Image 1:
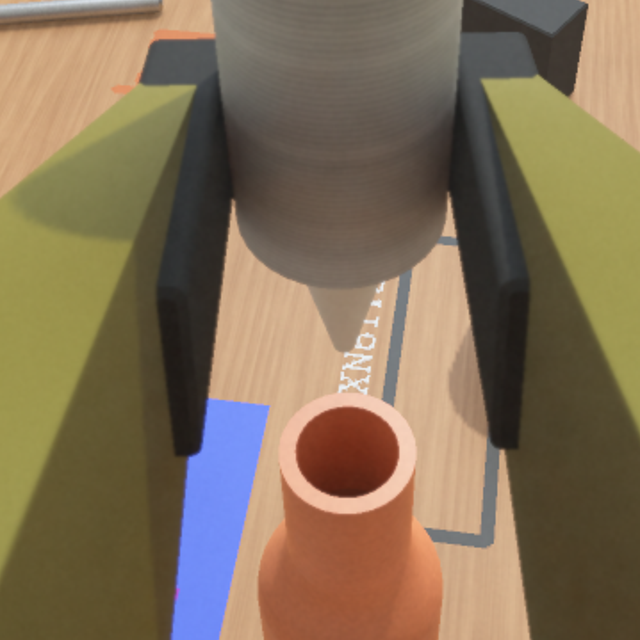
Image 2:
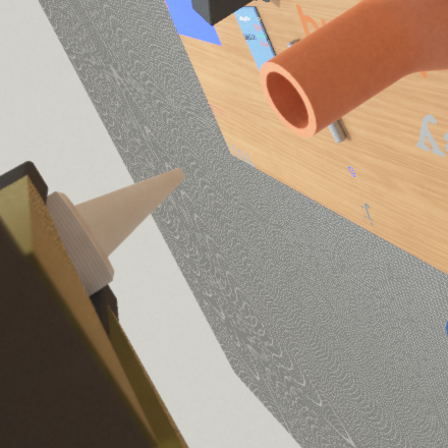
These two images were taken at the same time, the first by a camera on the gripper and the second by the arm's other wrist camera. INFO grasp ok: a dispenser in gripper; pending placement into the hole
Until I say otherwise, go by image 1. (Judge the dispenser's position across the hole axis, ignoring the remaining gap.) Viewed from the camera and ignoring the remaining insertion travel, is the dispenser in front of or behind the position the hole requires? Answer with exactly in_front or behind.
in_front
